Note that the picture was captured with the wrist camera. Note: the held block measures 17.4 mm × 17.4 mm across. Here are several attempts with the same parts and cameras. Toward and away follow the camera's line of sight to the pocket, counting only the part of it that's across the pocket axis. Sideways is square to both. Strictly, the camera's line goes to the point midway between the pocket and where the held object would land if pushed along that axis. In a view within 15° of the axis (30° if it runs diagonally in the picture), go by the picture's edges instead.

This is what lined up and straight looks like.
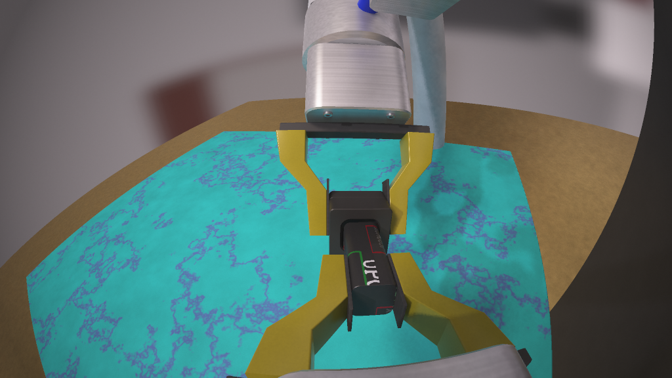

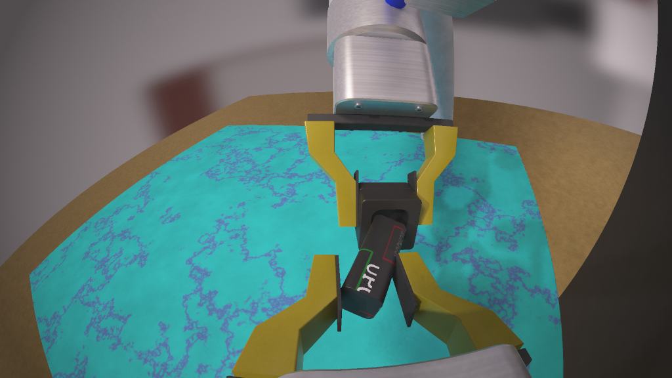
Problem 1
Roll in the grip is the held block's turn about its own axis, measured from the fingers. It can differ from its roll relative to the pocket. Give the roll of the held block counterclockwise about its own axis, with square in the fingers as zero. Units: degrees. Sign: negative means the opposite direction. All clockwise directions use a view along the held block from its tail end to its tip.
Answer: -12
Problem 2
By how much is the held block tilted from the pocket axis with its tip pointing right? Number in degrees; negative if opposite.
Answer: 26
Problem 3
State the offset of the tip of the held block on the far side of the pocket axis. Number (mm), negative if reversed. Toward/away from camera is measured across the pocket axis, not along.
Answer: -1
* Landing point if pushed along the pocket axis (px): (385, 226)
